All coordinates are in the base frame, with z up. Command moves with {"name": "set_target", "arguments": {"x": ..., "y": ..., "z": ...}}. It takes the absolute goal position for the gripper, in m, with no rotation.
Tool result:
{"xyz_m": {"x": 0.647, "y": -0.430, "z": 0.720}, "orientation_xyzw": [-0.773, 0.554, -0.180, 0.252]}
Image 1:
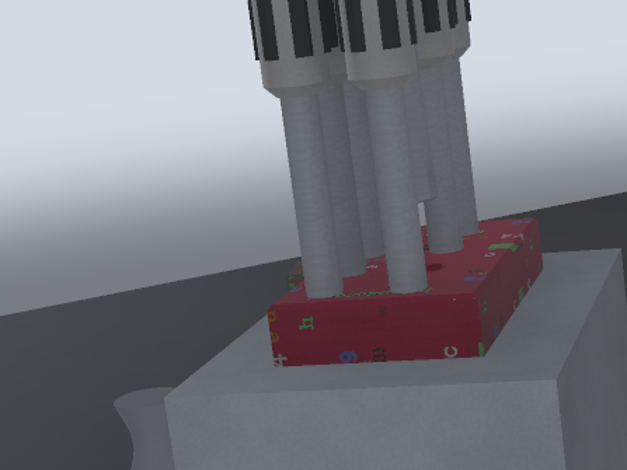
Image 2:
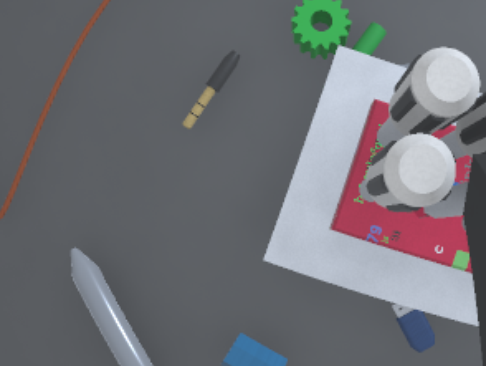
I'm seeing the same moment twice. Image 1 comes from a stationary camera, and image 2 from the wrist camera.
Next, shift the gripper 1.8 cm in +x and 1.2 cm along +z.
{"name": "set_target", "arguments": {"x": 0.665, "y": -0.430, "z": 0.732}}
